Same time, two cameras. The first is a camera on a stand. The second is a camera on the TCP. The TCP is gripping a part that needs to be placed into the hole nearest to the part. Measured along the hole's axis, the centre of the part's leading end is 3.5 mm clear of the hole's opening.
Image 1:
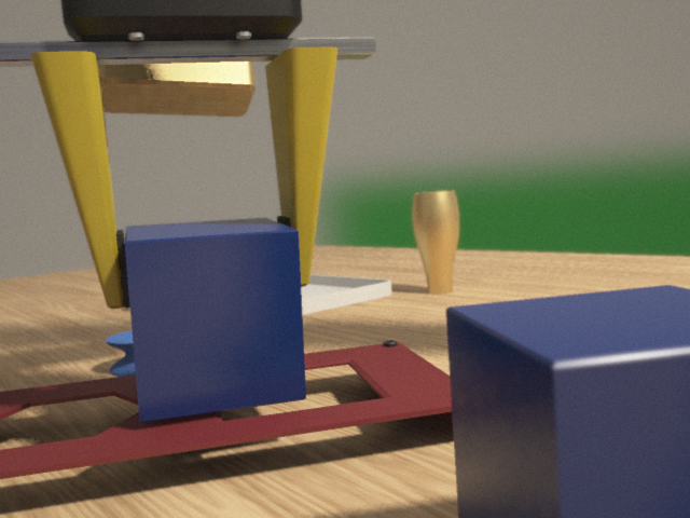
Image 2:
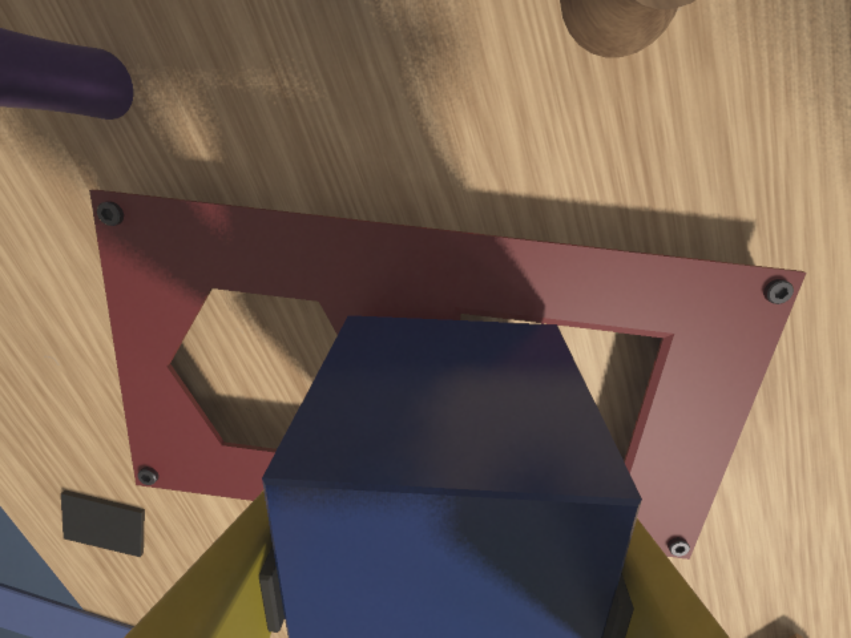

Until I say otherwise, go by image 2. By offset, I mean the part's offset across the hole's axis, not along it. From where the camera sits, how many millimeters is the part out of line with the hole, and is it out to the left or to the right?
27.1 mm, to the left
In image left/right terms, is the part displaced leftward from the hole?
Yes
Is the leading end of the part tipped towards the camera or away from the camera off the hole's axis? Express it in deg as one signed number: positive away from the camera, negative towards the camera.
-3.6
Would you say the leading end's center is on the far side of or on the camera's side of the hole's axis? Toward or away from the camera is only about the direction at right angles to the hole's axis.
Camera's side
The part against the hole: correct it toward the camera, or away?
away
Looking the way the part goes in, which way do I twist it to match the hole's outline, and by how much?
Clockwise, 4.2°
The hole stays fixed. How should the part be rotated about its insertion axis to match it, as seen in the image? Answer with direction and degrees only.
clockwise 4.2 degrees
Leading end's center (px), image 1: [216, 386]
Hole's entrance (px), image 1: [293, 386]
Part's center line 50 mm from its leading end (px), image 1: [207, 251]
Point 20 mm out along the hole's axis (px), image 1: [288, 333]
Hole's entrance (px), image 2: [543, 413]
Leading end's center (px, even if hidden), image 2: [447, 405]
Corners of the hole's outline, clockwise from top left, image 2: [461, 314], [665, 339], [615, 500], [439, 477]
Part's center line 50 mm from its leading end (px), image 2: [443, 567]
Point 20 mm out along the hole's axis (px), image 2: [556, 458]
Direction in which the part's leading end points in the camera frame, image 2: [0.05, -0.39, 0.92]
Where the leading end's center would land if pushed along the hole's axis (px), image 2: [448, 398]
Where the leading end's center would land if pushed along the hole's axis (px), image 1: [217, 395]
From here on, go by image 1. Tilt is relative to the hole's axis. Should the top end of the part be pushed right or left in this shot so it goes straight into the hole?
Left.
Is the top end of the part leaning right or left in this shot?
Right.
